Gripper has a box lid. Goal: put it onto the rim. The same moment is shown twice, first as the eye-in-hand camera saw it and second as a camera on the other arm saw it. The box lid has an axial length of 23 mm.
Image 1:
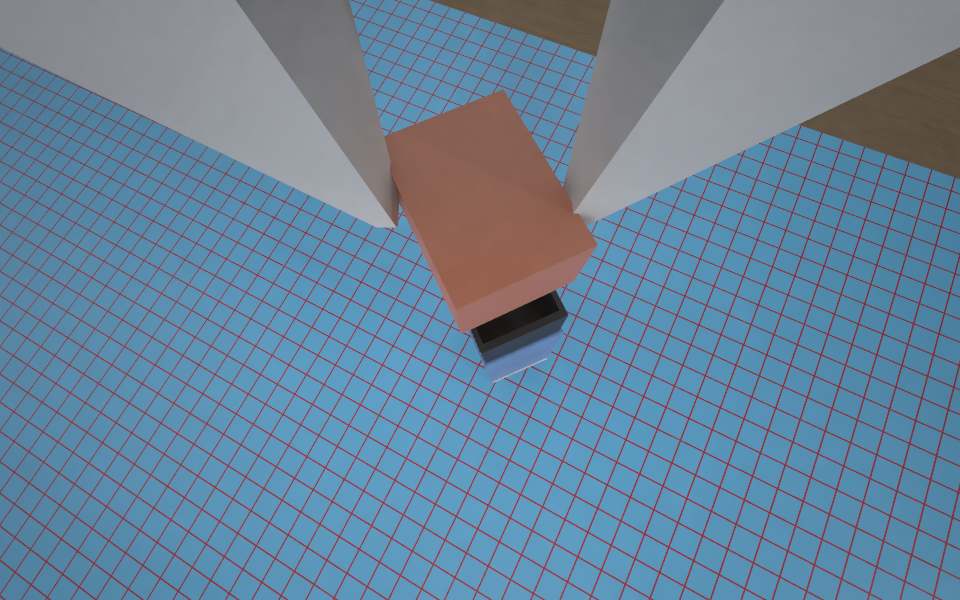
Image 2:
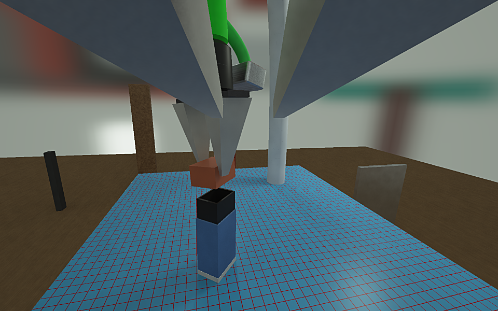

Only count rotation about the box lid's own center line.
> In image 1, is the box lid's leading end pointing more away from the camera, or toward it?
away
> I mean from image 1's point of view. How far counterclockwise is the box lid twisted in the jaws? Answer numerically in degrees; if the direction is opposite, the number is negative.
+26
